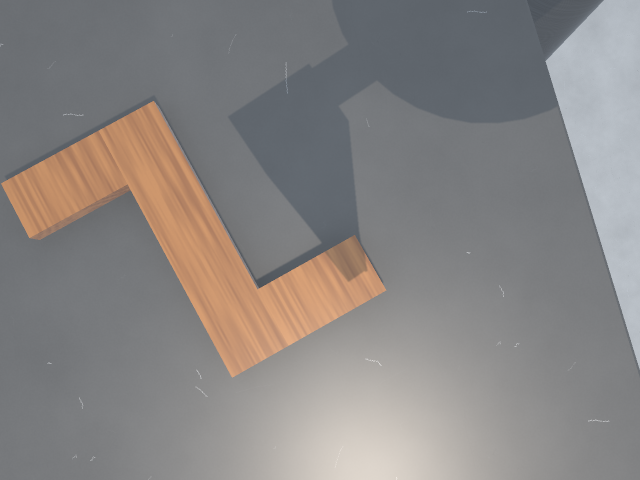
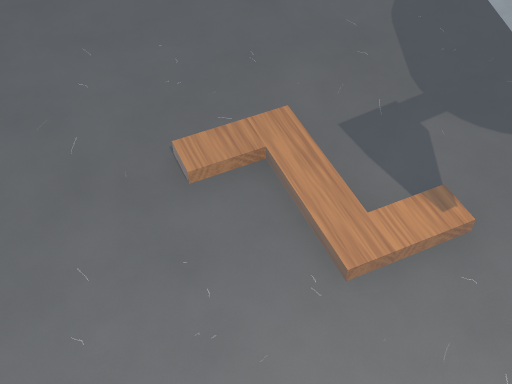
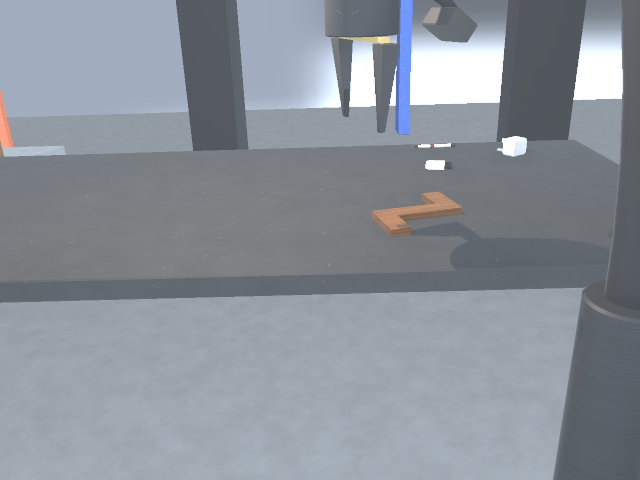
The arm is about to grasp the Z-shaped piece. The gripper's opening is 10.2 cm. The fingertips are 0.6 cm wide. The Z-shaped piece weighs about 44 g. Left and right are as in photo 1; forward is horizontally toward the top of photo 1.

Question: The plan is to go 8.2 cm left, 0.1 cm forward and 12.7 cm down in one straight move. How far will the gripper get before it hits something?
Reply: All the way
